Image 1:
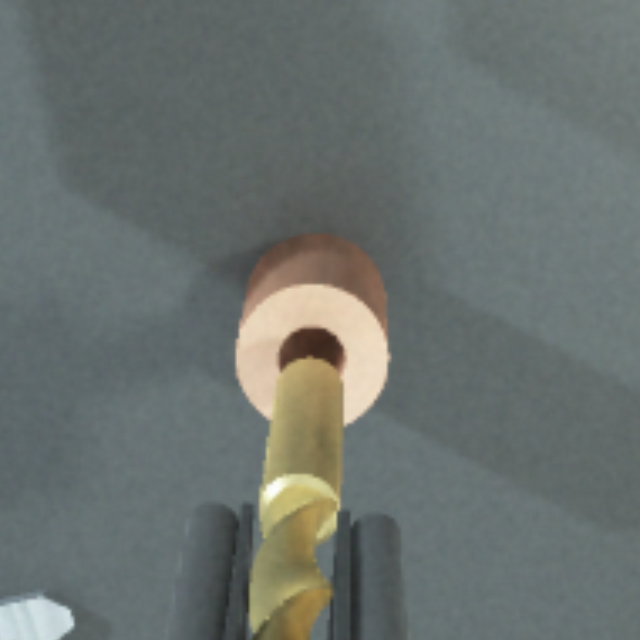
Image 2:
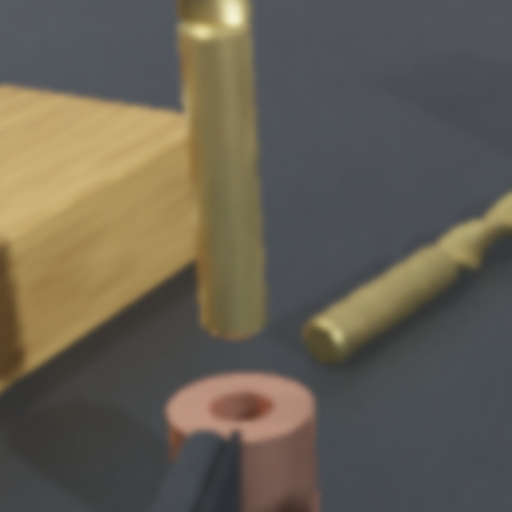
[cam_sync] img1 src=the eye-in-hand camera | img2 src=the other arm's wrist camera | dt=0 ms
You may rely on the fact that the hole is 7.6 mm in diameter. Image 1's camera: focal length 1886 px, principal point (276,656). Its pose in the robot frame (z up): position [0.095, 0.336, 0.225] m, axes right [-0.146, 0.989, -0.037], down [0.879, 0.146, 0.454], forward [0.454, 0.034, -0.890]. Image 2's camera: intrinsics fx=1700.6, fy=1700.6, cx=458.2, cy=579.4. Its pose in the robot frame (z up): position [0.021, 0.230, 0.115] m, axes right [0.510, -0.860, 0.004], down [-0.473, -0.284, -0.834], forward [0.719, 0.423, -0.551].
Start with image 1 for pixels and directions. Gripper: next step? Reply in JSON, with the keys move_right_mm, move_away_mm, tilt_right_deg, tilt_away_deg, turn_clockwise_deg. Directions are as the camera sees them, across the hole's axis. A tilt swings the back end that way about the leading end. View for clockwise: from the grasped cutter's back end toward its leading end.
{"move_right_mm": 0.0, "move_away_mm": 0.1, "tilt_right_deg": 0, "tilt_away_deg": 0, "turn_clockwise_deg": 0}
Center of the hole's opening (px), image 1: (312,359)
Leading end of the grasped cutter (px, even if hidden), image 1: (309,389)
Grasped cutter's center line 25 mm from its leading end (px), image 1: (302,476)
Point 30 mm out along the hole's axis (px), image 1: (305,456)
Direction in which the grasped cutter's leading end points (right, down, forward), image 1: [0.04, -0.45, 0.89]
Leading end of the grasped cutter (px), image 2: (234,327)
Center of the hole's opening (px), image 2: (240,407)
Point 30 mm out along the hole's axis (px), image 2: (222,158)
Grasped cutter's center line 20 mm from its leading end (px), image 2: (223,156)
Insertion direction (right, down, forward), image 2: [0.00, 0.83, 0.55]
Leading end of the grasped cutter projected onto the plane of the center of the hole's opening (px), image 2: (240,407)
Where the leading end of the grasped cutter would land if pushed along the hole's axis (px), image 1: (311,358)
